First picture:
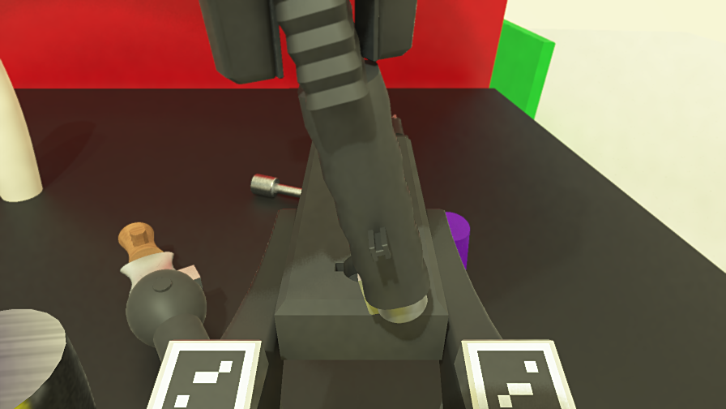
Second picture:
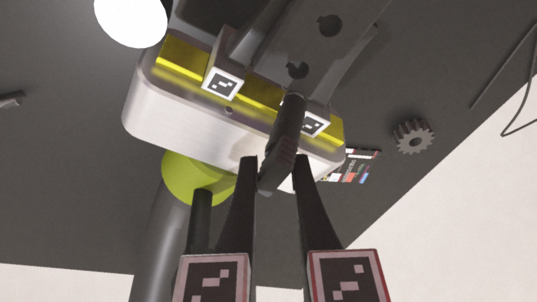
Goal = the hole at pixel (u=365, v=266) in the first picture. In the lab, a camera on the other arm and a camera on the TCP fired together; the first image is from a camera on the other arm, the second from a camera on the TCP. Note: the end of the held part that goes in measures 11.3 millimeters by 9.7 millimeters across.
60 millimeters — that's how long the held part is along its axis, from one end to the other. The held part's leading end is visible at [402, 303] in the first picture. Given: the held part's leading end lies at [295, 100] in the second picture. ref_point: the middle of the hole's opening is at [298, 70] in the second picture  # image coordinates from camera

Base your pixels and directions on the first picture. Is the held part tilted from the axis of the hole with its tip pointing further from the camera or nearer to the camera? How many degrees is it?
further, 2°
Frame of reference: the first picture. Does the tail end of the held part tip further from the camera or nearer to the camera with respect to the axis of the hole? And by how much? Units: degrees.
nearer, 2°
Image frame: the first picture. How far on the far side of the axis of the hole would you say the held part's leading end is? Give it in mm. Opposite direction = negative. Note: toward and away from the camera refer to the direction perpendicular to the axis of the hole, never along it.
-13.4
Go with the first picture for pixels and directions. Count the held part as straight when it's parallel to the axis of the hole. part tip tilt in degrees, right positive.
14
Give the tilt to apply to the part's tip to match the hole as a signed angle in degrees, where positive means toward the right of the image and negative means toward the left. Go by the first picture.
-14°
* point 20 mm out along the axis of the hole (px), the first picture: [365, 188]
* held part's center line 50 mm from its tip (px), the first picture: [327, 39]
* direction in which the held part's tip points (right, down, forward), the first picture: [0.24, 0.80, 0.55]
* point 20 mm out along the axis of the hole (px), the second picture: [302, 94]
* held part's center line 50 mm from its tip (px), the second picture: [277, 162]
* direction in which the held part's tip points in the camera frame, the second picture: [0.21, -0.61, 0.77]
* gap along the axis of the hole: 2.6 mm
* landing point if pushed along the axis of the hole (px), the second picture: [294, 97]
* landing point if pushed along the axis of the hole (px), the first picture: [401, 313]
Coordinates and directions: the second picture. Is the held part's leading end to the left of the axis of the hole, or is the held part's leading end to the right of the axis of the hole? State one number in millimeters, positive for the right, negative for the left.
-3.7
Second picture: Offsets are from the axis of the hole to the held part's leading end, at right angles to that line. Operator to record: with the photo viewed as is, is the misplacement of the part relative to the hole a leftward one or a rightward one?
Leftward
